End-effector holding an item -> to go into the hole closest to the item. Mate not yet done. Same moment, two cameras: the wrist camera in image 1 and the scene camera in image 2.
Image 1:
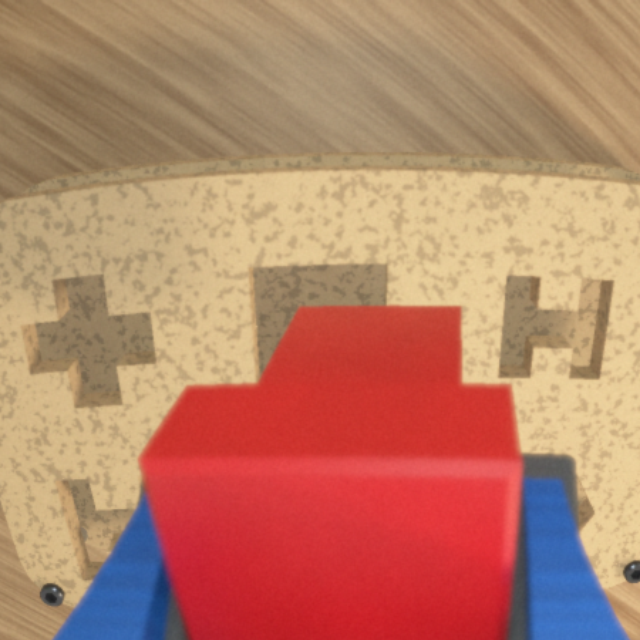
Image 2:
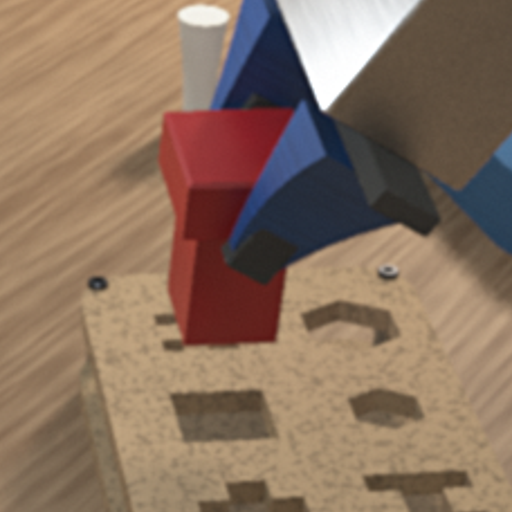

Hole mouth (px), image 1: (319, 329)
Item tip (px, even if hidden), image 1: (382, 374)
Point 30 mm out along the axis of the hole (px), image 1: (314, 402)
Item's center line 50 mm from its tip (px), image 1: (336, 606)
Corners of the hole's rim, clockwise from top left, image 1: (248, 267), (387, 263), (385, 388), (256, 392)
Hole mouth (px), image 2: (223, 415)
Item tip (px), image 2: (220, 319)
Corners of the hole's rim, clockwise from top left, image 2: (169, 393), (262, 389), (279, 438), (183, 443)
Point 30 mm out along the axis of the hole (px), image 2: (230, 307)
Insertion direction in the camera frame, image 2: [-0.04, 0.88, 0.48]
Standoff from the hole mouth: 21.3 mm
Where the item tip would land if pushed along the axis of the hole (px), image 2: (216, 394)
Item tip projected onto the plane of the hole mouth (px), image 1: (376, 327)
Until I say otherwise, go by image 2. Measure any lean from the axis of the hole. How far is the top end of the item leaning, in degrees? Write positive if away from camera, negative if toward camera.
-8°
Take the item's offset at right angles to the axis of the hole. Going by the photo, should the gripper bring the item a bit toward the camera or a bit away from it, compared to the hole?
A bit toward the camera, 9.7 mm.
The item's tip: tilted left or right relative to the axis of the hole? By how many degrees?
Left, 3°
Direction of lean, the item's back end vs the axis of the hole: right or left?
Right
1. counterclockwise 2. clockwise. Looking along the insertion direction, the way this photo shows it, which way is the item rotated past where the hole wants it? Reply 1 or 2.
1
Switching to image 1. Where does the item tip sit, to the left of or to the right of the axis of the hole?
Right
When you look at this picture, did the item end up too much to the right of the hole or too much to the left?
right
